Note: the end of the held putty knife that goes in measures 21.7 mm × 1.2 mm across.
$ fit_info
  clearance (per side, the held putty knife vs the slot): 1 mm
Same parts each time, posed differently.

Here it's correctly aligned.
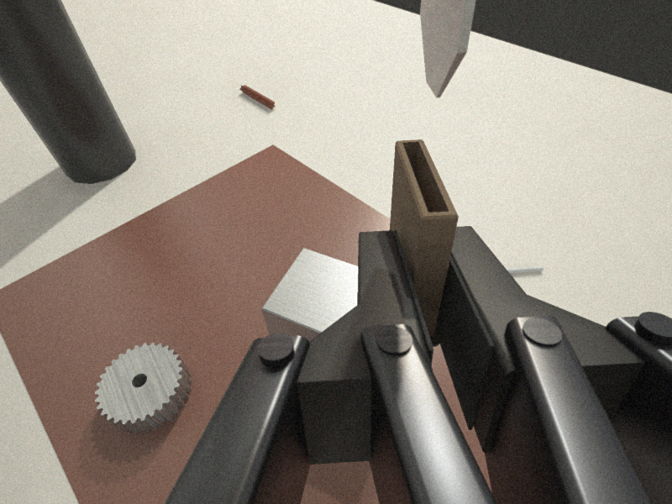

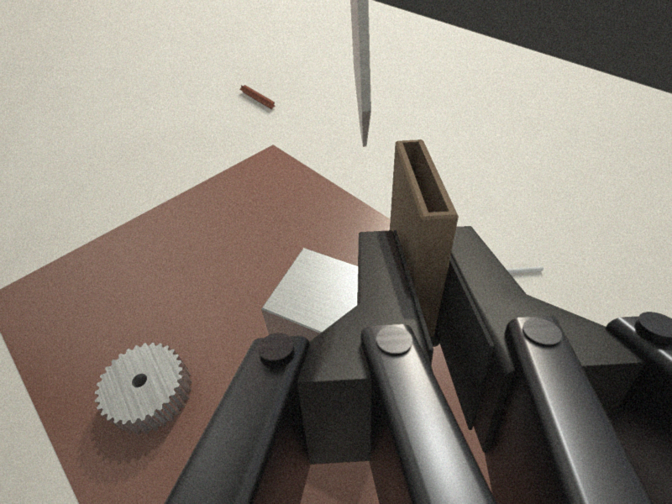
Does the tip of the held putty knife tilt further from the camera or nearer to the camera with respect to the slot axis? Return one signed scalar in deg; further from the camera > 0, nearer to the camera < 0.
-2

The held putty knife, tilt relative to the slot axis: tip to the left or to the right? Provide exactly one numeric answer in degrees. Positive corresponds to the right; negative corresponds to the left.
3

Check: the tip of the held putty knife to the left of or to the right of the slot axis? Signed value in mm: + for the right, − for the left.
-10.2

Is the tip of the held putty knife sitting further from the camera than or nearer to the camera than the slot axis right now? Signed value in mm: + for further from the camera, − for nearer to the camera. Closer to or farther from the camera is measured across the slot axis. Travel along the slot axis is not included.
-3.5

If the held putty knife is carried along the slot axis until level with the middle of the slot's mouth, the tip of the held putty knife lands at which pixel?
[362, 180]

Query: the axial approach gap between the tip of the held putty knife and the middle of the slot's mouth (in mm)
7.9 mm

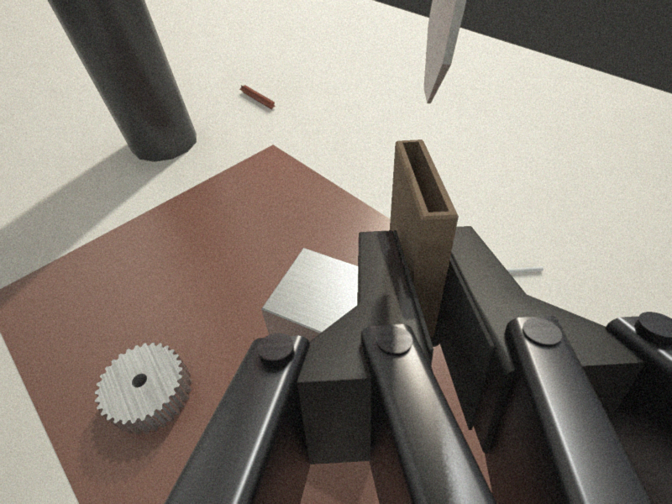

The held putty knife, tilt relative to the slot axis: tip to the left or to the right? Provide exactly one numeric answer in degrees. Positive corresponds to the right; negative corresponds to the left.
-5

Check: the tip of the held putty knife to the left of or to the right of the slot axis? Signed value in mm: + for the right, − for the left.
-0.8

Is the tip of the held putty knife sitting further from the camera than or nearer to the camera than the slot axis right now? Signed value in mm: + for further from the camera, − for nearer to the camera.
4.4

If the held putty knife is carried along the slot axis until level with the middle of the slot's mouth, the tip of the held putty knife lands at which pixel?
[419, 160]

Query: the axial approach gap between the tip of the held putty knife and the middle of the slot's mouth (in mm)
11.7 mm

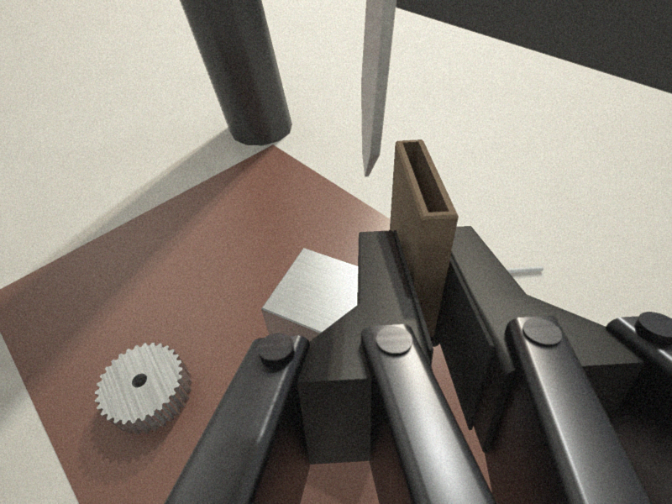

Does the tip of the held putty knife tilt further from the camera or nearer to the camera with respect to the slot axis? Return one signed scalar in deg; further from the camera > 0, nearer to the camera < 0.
2

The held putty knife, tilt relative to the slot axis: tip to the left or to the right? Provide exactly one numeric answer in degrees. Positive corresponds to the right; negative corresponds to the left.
-4

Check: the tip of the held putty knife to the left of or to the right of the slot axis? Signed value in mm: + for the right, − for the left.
-9.4

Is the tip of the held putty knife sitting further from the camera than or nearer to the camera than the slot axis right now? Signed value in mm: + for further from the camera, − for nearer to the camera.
-8.7

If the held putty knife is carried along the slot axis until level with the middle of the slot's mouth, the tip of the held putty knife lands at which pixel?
[364, 197]

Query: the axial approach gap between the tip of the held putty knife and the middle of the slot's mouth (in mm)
6.0 mm

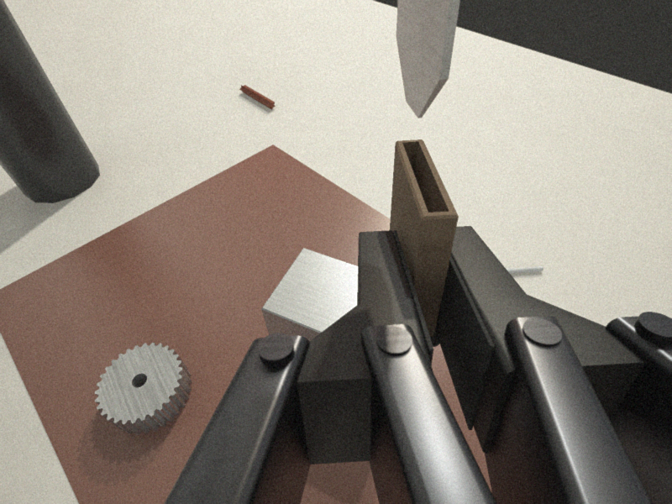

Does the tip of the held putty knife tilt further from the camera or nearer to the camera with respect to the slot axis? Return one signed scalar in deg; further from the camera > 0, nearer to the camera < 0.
0

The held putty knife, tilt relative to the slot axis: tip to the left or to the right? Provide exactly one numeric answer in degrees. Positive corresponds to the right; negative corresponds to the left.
0

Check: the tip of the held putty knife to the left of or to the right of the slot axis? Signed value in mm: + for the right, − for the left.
-2.6

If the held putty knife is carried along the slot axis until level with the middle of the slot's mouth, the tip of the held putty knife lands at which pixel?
[407, 172]

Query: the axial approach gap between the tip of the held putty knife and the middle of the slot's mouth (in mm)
11.3 mm

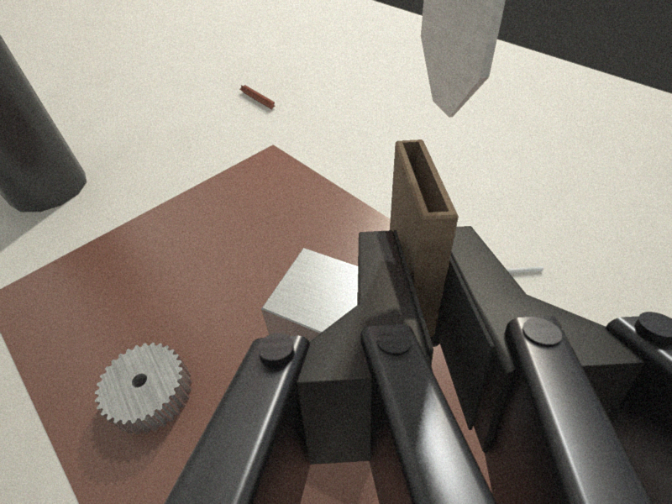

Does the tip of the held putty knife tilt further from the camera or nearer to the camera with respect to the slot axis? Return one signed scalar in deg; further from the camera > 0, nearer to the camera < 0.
0

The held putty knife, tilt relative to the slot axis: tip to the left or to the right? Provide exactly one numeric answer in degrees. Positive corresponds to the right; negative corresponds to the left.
0

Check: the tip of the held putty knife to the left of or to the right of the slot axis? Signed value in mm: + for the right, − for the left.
1.8

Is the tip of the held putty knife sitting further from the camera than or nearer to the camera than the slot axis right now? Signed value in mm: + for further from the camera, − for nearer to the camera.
0.6

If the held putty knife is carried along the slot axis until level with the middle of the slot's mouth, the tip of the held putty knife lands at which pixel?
[433, 171]

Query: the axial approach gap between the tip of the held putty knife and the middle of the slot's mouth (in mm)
11.2 mm

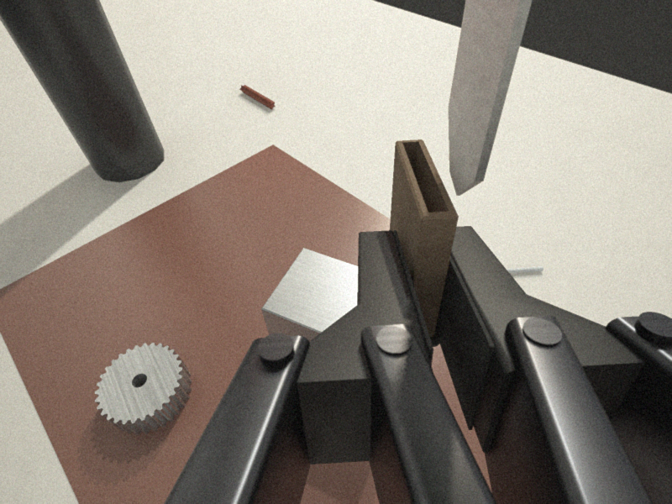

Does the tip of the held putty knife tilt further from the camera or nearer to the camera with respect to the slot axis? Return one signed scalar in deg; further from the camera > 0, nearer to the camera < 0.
4

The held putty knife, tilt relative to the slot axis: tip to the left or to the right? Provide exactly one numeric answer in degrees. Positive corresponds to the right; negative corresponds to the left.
-1

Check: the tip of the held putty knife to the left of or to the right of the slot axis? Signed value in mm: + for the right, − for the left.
5.5

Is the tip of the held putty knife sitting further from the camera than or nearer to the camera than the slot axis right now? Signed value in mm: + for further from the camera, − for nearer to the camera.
-3.0

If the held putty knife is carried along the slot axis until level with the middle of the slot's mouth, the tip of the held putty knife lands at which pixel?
[454, 184]

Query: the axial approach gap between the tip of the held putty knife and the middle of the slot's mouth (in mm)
0.4 mm

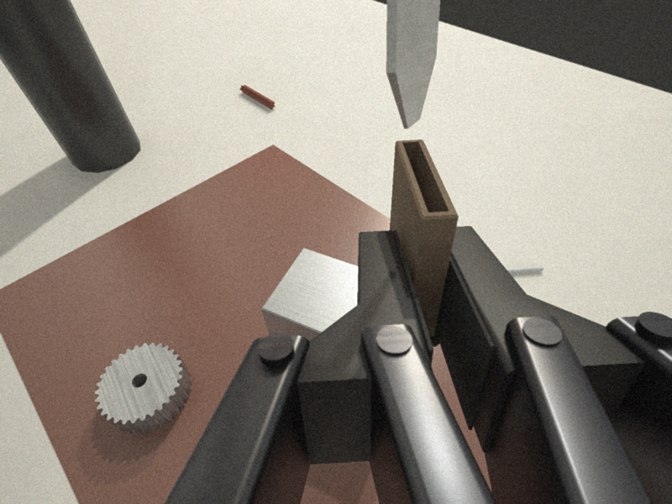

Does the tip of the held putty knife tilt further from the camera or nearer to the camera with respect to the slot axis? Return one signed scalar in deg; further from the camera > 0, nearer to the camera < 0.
-11

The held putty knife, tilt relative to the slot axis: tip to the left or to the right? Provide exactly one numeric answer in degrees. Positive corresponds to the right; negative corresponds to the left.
3

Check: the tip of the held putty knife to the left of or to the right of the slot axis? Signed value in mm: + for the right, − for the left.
-2.4

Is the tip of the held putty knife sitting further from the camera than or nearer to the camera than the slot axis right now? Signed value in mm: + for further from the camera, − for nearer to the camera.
-5.8

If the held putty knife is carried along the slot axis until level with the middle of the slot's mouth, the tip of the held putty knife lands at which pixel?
[406, 189]

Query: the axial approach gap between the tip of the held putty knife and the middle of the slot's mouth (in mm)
11.3 mm
